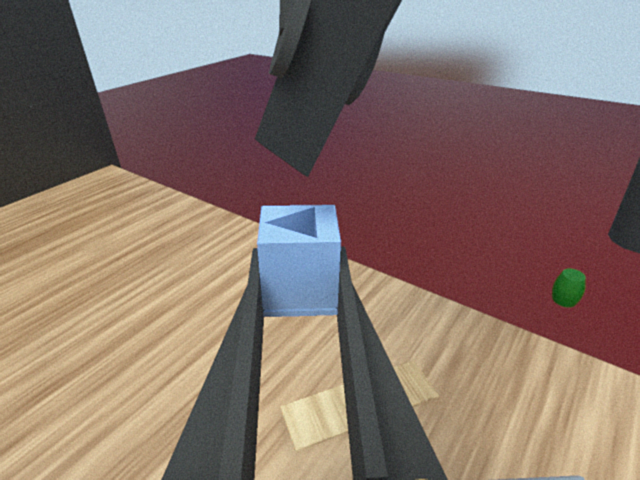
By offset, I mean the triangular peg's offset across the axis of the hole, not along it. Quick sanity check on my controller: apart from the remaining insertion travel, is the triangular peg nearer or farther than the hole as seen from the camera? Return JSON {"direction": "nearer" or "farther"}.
{"direction": "nearer"}
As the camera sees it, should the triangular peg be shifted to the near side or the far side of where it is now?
the far side
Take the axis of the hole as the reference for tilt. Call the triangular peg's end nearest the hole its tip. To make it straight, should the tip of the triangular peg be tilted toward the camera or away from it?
The tip should be tilted 12° toward the camera.
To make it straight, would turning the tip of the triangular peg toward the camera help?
Yes
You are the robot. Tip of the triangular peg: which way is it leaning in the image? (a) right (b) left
b
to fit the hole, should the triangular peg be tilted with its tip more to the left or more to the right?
right
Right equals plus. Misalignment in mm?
-2 mm
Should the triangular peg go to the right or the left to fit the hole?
It should go to the right.
